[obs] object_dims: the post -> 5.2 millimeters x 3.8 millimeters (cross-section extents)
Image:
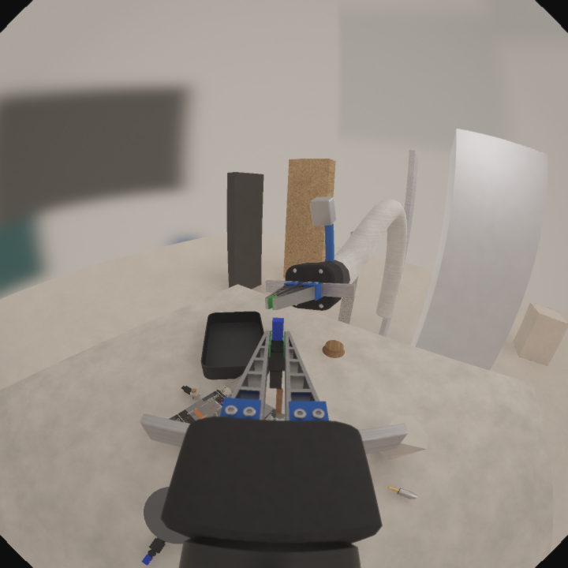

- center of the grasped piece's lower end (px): (275, 385)
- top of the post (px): (279, 388)
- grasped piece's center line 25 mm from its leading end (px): (276, 362)
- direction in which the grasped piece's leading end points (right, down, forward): [-0.05, 0.91, 0.41]
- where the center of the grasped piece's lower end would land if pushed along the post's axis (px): (275, 385)

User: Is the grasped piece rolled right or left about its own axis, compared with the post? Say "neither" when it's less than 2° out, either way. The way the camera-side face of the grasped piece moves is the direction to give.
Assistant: right

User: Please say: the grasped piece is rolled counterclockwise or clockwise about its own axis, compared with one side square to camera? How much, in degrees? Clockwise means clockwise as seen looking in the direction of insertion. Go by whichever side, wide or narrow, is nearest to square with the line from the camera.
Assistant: 0°

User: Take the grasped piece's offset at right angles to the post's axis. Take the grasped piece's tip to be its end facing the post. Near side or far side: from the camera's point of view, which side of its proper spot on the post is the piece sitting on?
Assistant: Far side

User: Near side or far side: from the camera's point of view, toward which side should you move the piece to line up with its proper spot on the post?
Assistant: Near side
